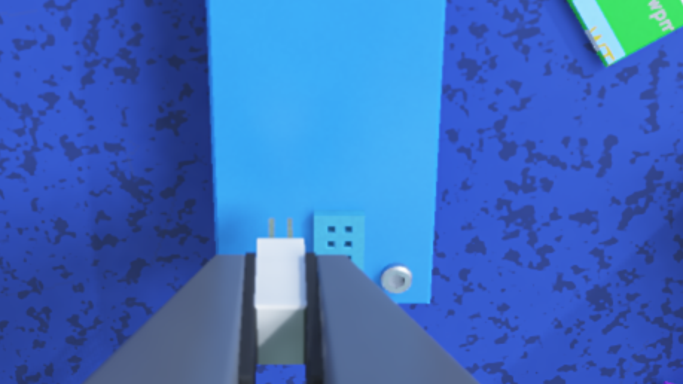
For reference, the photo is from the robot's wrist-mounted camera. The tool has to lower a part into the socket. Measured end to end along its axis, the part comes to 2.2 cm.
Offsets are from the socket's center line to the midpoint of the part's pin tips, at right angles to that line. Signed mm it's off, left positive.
8 mm
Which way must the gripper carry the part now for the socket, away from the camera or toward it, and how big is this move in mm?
Away from the camera, 6 mm.
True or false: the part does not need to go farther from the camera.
False
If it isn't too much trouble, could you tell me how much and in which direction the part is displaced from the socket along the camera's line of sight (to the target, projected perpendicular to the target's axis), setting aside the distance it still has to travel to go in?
6 mm toward the camera
